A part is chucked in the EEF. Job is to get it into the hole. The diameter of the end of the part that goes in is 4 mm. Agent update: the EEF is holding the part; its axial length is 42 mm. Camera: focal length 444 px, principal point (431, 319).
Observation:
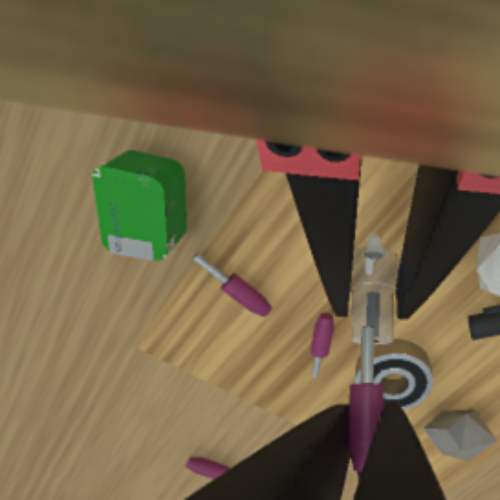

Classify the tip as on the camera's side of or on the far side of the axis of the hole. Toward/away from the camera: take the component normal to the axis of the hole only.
camera's side

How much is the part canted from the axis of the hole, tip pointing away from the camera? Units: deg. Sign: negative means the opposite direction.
0

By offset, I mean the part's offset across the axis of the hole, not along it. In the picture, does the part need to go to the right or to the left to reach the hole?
It needs to go to the right.

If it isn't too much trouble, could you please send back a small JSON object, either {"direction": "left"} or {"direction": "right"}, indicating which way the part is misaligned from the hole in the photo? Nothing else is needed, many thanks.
{"direction": "left"}
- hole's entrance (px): (372, 341)
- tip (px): (367, 326)
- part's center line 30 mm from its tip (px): (366, 426)
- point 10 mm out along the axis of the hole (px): (372, 368)
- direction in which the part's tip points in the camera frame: [-0.02, -0.97, 0.24]
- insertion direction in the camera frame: [-0.02, -0.97, 0.24]

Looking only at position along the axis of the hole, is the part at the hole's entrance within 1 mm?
yes
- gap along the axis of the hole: 0.02 cm
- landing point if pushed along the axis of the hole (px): (368, 326)
